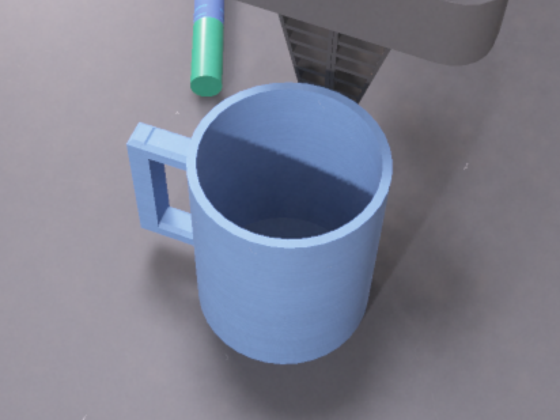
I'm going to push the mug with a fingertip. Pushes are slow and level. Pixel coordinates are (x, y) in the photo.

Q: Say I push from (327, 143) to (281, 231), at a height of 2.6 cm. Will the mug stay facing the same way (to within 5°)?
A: Yes.
